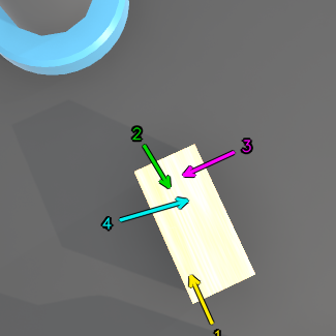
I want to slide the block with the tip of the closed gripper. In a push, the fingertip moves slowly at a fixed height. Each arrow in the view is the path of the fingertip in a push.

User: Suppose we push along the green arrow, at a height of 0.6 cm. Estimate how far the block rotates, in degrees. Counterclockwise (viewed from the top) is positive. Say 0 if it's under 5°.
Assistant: 0

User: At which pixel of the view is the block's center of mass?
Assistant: [193, 223]

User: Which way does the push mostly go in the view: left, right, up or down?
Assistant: down

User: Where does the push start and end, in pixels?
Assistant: From [144, 146] to [168, 186]
